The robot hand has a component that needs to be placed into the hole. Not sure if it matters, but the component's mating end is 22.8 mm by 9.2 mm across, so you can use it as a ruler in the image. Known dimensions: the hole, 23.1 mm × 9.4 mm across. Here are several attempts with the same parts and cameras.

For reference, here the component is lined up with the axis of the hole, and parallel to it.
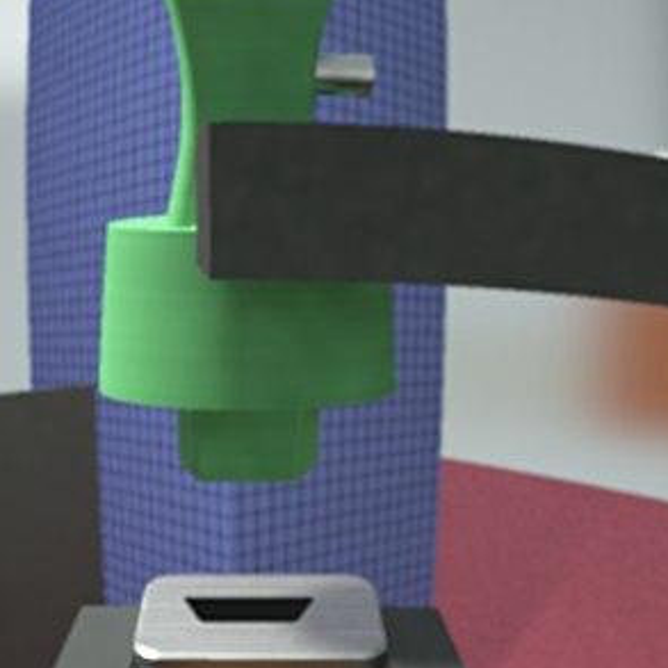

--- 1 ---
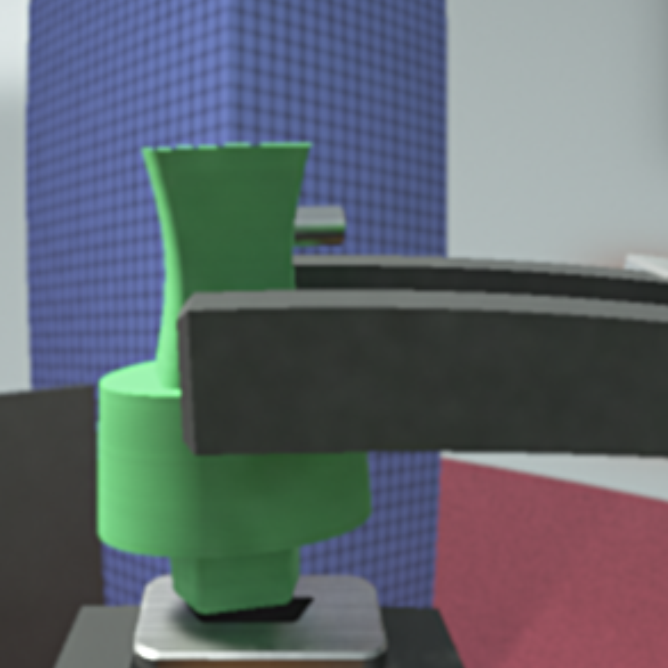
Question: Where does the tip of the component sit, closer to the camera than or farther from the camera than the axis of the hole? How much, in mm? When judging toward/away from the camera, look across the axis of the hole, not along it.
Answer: Farther, 1 mm
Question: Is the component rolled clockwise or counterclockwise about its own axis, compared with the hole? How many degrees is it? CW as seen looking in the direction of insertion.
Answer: Counterclockwise, 11.3°

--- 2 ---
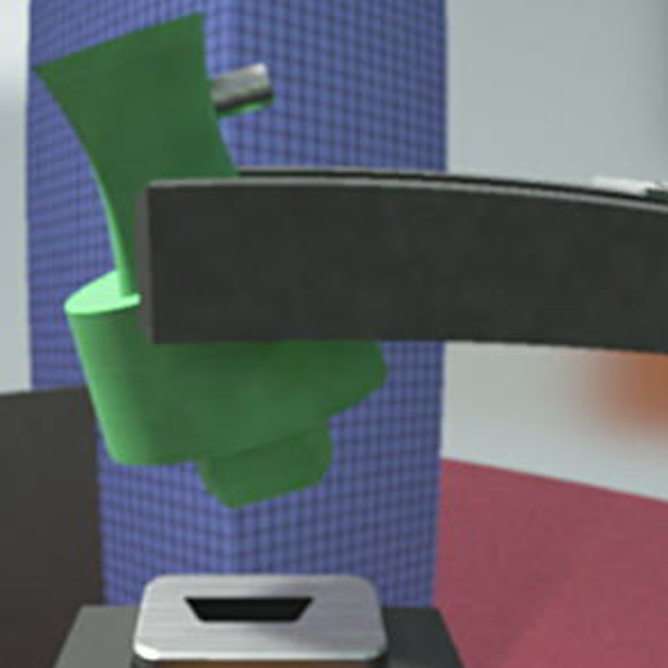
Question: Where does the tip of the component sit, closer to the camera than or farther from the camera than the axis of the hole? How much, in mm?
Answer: Farther, 4 mm
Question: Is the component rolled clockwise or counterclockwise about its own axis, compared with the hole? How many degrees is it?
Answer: Counterclockwise, 3.7°
